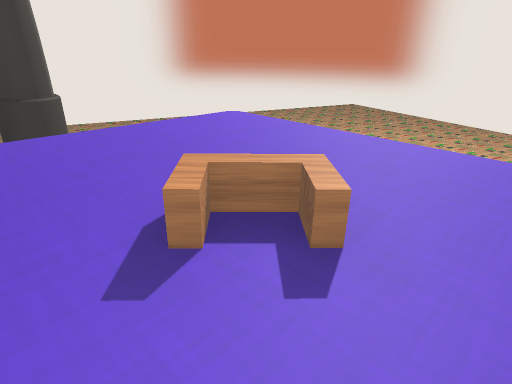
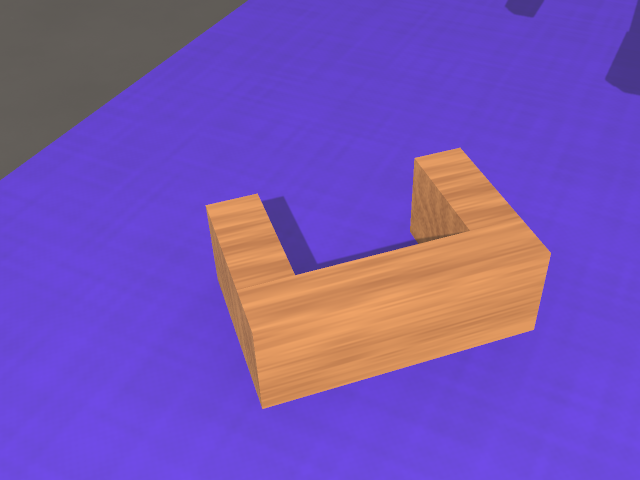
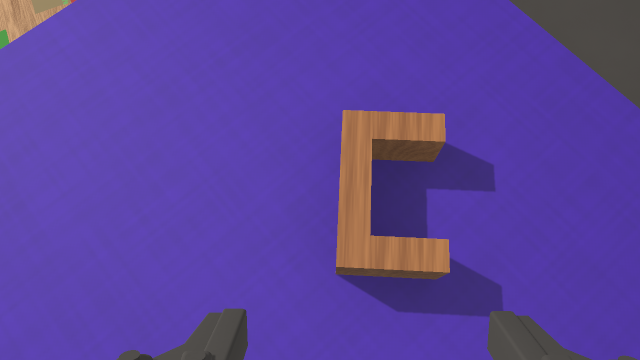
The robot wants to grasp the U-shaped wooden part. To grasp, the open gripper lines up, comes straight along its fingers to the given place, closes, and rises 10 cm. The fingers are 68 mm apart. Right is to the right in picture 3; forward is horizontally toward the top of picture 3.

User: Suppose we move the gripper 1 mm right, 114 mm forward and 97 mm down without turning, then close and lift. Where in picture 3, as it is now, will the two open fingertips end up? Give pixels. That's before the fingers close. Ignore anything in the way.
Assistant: (289, 115) and (411, 115)

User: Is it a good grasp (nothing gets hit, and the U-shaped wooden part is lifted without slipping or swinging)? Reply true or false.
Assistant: false
